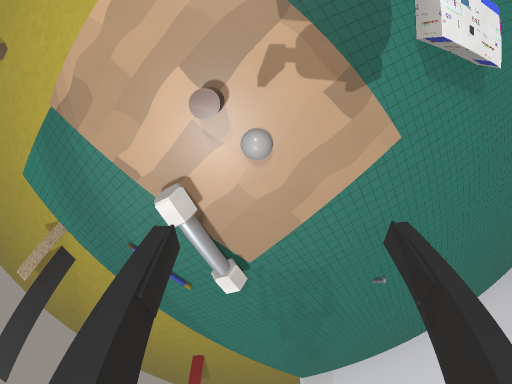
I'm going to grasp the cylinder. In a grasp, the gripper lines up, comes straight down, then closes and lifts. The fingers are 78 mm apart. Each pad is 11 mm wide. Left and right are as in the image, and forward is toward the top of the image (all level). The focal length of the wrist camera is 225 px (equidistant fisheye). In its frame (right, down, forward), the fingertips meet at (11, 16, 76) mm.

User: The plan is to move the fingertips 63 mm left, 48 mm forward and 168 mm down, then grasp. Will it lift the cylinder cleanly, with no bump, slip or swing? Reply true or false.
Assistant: false

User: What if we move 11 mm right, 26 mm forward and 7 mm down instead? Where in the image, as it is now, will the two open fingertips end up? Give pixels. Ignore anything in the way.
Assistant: (203, 160) and (419, 164)

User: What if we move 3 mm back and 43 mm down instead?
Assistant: (202, 187) and (349, 187)

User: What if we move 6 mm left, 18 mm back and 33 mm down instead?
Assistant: (191, 220) and (340, 219)

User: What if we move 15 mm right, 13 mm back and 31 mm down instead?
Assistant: (230, 216) and (377, 213)

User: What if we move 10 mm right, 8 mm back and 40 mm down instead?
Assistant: (222, 198) and (365, 197)

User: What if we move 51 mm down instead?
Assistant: (205, 175) and (345, 175)
